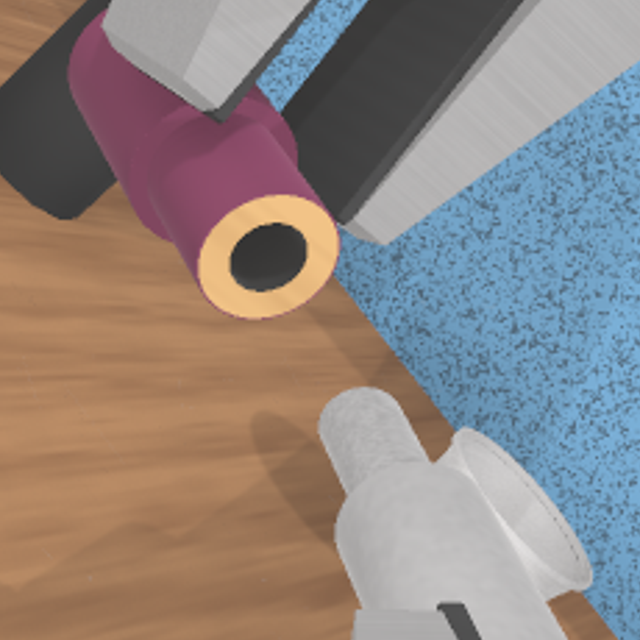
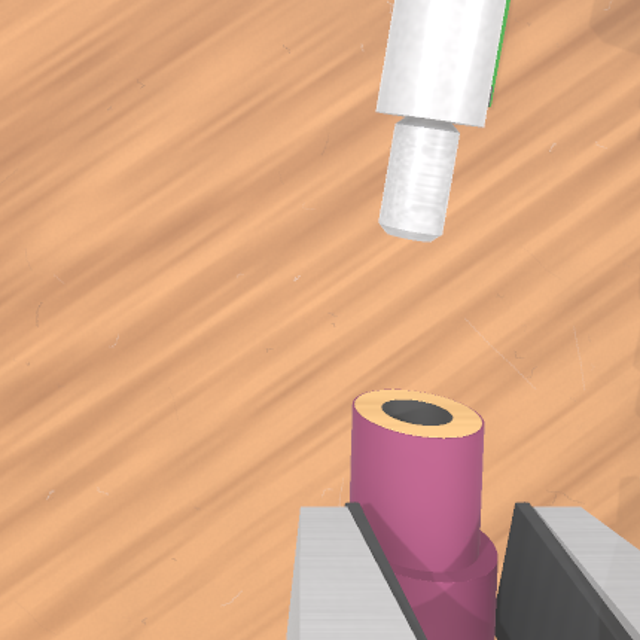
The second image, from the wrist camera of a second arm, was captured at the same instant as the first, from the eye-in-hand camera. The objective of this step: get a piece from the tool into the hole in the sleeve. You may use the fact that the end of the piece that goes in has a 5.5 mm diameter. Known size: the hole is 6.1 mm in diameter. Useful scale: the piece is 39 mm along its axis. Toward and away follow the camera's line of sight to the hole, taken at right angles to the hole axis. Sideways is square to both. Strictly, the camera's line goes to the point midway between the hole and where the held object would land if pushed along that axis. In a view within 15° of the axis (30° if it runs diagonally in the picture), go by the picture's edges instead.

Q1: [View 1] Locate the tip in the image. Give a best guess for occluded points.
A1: (356, 415)

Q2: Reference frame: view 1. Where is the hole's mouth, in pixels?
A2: (268, 257)

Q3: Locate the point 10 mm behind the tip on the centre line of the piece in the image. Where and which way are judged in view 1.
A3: (406, 516)

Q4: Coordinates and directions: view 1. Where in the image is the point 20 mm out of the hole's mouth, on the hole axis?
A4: (385, 437)

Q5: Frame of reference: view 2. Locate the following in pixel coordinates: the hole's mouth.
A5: (416, 412)

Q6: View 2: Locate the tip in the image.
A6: (408, 237)

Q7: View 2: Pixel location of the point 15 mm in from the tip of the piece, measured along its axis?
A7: (436, 76)

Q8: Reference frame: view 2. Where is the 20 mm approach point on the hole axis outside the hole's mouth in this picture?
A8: (423, 198)

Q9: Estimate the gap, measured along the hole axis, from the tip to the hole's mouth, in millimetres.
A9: 16.2

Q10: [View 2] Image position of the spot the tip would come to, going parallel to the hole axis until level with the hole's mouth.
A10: (402, 407)

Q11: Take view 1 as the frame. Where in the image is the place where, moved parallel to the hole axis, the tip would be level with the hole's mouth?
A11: (265, 272)

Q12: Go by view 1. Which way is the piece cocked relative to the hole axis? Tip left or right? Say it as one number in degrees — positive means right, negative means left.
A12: 4.0

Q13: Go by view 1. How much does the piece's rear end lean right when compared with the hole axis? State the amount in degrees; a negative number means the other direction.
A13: -4.0

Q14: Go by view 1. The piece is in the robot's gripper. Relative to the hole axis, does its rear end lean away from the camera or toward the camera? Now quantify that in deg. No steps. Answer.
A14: 7.8° toward

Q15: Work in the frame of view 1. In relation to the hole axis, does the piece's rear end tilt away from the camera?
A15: no

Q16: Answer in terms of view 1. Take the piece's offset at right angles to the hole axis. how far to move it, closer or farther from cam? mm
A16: closer, 1.1 mm

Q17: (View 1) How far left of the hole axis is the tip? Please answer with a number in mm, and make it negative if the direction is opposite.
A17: 0.8
